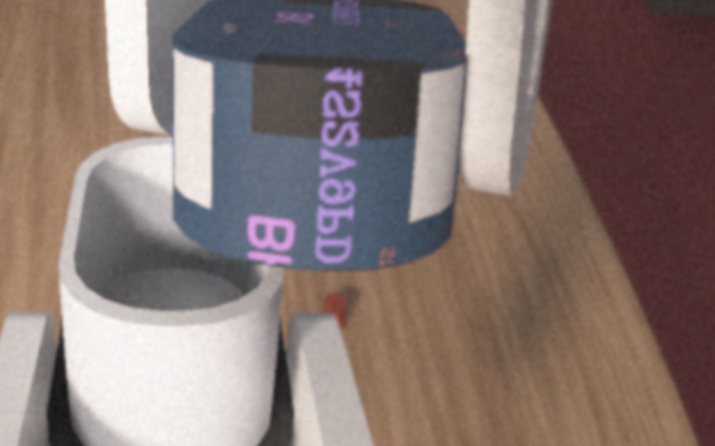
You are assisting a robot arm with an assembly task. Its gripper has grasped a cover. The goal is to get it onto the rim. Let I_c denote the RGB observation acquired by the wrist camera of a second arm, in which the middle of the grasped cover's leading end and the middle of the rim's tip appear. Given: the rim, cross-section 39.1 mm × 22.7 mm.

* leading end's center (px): [317, 183]
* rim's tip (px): [171, 216]
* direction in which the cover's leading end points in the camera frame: [0.02, 0.94, 0.34]
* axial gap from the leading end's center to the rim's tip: 6.9 mm
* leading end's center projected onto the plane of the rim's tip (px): [312, 240]
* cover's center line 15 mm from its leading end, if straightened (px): [328, 43]
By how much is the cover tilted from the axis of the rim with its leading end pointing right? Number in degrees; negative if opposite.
+1
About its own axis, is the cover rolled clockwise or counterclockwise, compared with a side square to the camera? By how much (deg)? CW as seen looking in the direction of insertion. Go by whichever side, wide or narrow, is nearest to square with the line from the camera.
clockwise, 1°
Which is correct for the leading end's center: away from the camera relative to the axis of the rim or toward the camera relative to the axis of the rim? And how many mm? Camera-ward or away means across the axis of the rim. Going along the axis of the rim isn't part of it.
toward, 3.7 mm
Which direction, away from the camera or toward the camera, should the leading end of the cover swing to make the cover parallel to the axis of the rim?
away
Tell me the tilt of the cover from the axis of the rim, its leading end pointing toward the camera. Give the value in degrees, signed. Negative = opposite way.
+9
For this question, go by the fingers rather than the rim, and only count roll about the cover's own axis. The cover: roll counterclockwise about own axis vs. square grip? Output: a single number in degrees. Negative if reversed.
+20
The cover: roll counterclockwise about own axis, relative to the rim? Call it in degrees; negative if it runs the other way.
-11
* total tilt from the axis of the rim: 9°
